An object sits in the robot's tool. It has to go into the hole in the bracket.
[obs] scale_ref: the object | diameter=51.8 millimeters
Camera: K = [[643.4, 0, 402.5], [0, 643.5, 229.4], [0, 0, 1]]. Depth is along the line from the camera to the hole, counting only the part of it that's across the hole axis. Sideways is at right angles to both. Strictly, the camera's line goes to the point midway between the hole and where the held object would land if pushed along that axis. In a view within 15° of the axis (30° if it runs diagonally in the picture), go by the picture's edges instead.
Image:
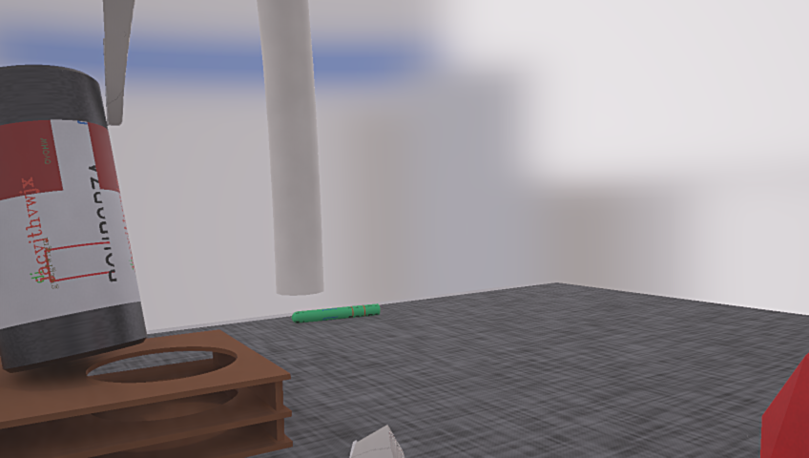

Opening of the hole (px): (164, 362)
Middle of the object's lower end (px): (79, 356)
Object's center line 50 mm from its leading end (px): (56, 233)
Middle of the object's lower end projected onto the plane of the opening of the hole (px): (80, 372)
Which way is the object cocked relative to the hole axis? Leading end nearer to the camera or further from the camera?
Nearer
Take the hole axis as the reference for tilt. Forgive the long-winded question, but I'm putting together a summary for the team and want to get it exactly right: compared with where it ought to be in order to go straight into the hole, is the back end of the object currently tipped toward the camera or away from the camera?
Away
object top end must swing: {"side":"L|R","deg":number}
{"side":"R","deg":7}
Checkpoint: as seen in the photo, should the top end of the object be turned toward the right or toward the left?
right
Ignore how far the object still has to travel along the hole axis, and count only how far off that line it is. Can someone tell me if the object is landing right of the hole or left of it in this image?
It's landing left of it.
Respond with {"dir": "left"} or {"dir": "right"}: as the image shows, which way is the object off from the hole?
{"dir": "left"}
